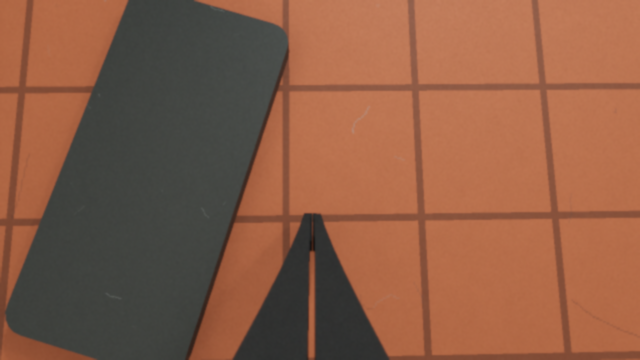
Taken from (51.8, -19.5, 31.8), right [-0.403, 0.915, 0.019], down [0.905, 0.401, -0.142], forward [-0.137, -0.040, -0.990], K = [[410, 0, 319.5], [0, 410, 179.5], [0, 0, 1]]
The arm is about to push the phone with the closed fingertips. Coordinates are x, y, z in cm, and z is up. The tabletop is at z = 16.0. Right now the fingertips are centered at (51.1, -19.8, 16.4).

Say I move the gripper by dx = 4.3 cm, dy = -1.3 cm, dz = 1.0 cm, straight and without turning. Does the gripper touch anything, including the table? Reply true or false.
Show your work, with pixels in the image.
Path of the gripper's tip: (312, 218) to (226, 318)
Height above the table: 0.4 cm to 1.5 cm
Nothing is in the way.
Answer: false

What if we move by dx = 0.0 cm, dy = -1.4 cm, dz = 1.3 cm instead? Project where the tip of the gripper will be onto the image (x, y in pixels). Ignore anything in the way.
(274, 199)
